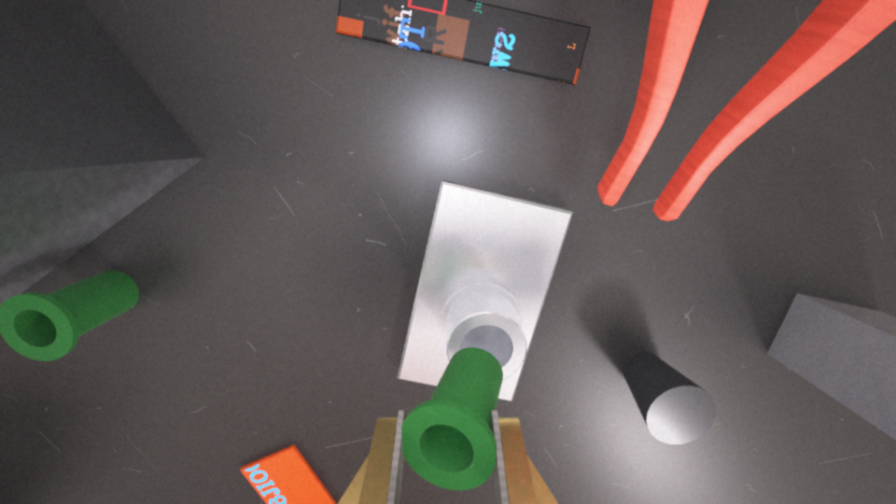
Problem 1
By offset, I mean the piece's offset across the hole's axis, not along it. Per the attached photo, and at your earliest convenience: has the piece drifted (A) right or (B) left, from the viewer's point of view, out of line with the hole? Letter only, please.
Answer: B
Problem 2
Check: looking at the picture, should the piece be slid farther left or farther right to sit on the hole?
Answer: Farther right
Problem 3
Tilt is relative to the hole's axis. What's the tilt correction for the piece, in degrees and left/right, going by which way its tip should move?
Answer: 16° left
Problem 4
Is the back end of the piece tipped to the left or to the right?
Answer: left
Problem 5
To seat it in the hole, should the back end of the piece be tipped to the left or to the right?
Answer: right
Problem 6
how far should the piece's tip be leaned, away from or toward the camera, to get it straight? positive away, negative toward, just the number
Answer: -3°
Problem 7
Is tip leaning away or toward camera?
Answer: away
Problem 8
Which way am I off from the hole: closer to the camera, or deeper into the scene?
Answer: Deeper into the scene.
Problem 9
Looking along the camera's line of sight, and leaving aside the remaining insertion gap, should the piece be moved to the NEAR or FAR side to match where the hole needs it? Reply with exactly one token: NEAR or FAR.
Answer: NEAR
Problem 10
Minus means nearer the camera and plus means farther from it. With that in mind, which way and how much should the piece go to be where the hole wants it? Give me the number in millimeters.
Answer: -1 mm
